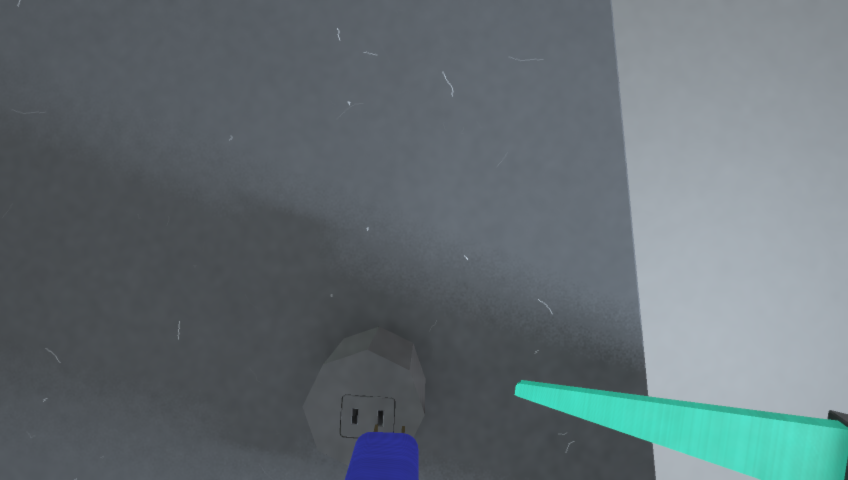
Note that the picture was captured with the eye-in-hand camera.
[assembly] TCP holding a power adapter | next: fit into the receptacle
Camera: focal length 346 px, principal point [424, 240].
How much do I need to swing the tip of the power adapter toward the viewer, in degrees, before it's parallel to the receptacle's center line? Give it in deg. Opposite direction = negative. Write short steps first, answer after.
Tip at [389, 431]
30 mm back along its center line: [383, 474]
If it were straight, that would be at [381, 475]
The difference has a component of 1.9 px toward the viewer
At about 2.55 px/mm, that's 1.9 / 2.55 = 0.7 mm
Its tail end leans asin(0.7 / 30) = 1° that way, so its tip points away from the viewer
Final answer: 1
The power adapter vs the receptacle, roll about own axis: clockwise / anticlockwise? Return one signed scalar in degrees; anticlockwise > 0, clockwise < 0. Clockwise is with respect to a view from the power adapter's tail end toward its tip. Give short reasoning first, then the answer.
Across its tip, its midline runs from [374, 430] to [404, 432]
Matched to the receptacle, that would run from [374, 430] to [404, 432]
So it's rolled about 0°
Final answer: 0
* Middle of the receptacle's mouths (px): [367, 417]
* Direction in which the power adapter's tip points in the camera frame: [-0.02, 0.00, 1.00]
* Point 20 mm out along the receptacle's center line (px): [359, 441]
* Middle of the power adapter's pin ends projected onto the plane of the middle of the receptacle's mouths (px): [391, 422]
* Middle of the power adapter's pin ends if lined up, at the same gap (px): [364, 426]
